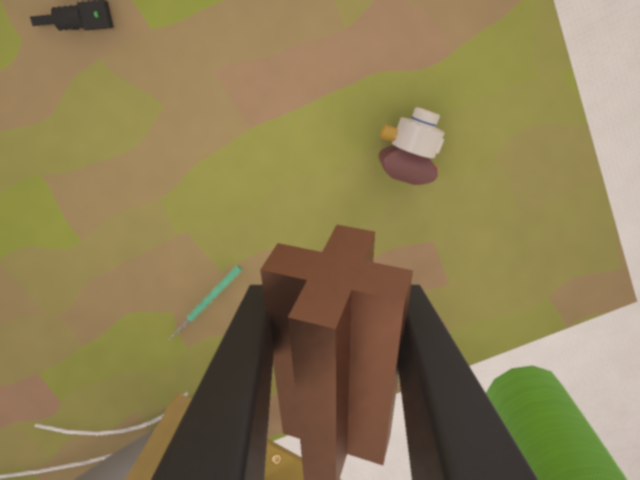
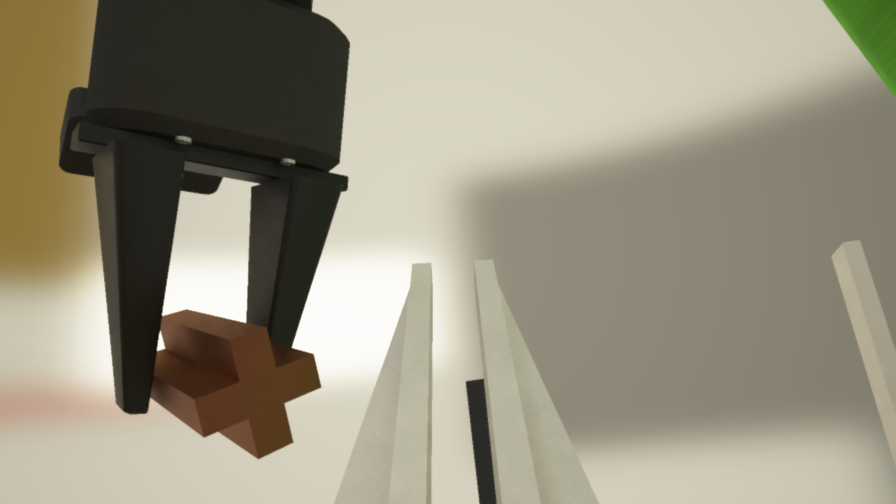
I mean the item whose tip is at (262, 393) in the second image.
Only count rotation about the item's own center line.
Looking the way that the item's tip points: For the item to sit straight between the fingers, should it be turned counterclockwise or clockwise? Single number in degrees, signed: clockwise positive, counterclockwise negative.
-19
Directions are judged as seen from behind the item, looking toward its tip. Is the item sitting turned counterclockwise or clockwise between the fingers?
Clockwise
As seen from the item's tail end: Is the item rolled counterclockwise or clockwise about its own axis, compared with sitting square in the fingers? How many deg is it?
19° clockwise
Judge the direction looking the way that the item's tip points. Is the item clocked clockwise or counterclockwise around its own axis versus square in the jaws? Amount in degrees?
19° clockwise
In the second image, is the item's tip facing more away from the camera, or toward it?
Toward
